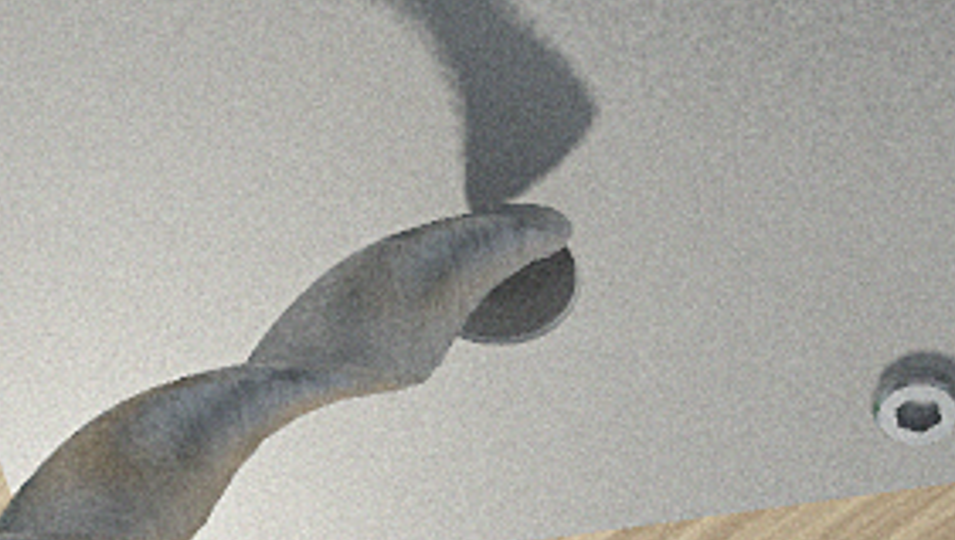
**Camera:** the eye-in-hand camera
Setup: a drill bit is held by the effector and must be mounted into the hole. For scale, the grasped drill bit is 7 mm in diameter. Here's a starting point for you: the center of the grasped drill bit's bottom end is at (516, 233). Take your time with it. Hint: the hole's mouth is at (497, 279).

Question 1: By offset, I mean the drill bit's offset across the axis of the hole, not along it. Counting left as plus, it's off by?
-0.8 mm
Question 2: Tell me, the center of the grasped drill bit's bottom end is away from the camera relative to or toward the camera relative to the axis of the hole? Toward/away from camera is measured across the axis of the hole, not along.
toward
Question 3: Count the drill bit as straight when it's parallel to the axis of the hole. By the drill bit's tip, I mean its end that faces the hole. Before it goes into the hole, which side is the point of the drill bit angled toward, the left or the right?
It's angled toward the right.
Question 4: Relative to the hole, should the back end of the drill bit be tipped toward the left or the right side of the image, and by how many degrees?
Toward the right side, 34 degrees
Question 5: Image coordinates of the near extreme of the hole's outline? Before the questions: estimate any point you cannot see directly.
(500, 216)
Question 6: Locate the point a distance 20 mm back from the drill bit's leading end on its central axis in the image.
(255, 405)
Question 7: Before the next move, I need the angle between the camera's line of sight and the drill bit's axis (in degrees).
44°
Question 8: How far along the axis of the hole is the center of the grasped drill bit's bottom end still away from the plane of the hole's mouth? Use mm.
2.7 mm
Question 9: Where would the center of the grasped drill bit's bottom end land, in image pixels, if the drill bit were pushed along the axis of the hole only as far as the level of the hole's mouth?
(517, 203)
